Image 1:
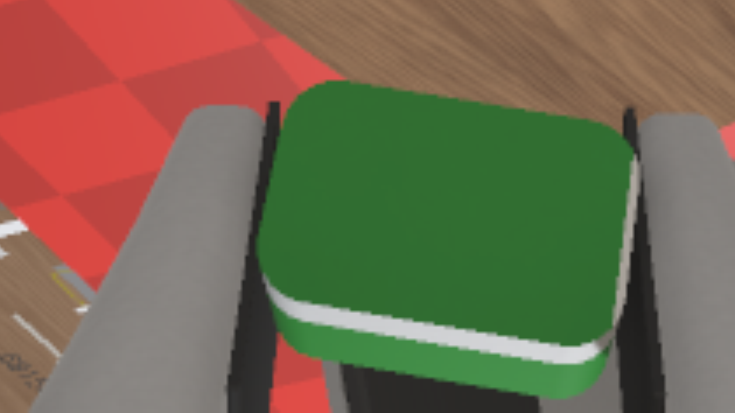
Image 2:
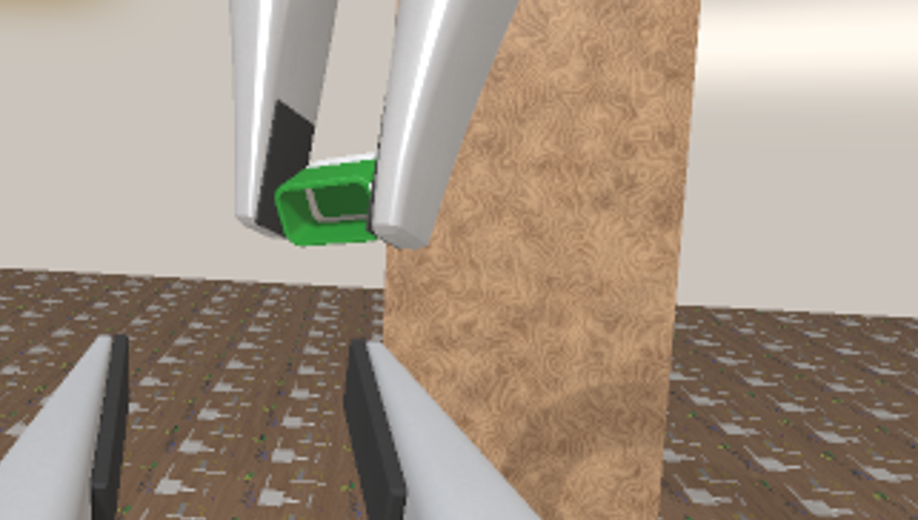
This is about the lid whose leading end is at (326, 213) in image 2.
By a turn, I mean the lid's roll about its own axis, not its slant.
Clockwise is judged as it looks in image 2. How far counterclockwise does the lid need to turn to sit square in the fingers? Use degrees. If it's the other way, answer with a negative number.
-8.3

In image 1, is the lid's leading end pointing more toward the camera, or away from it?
away
